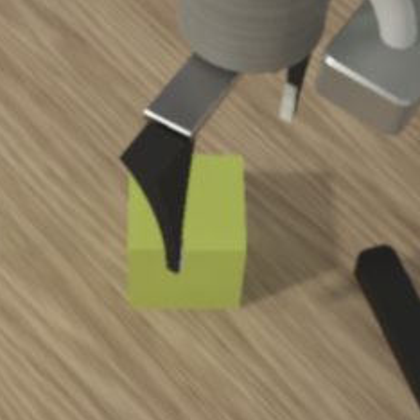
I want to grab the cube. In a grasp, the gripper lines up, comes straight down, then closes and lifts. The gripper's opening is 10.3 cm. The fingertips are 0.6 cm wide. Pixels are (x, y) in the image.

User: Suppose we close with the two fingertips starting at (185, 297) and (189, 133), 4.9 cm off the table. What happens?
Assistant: It's held firmly, and lifts cleanly.
